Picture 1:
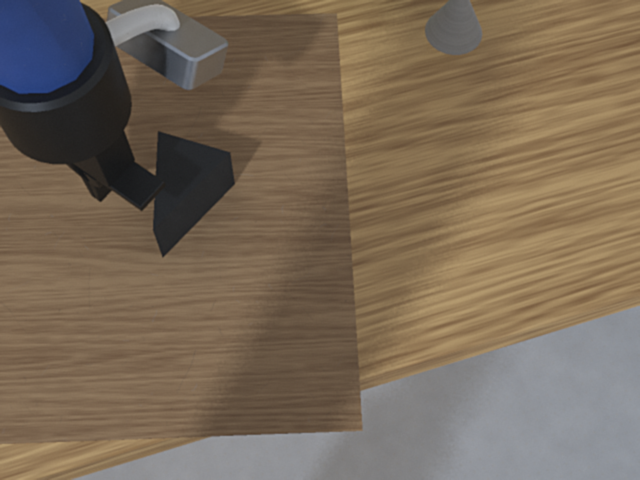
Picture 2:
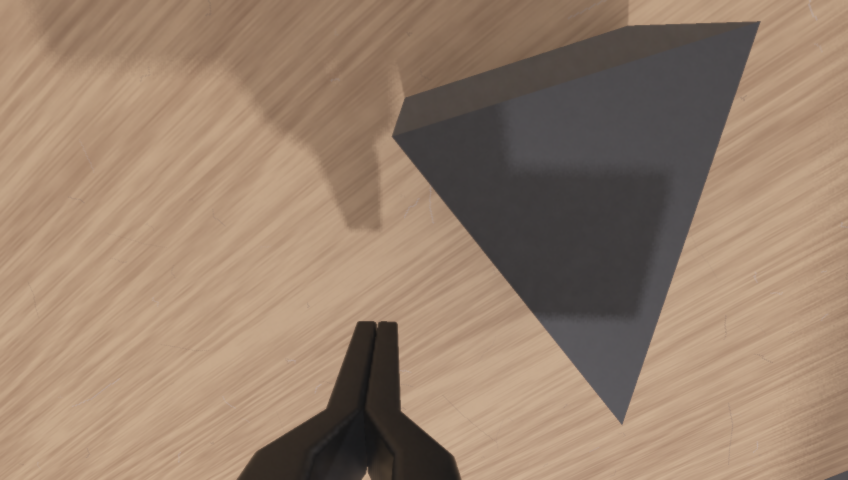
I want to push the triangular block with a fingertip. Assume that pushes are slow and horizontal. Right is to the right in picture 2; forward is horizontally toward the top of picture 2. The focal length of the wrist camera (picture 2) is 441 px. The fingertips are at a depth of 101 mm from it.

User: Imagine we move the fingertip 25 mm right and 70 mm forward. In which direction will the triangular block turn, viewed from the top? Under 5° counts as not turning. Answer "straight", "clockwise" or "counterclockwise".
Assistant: clockwise

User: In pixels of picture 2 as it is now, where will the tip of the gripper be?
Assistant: (512, 10)

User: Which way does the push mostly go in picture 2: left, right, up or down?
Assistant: up
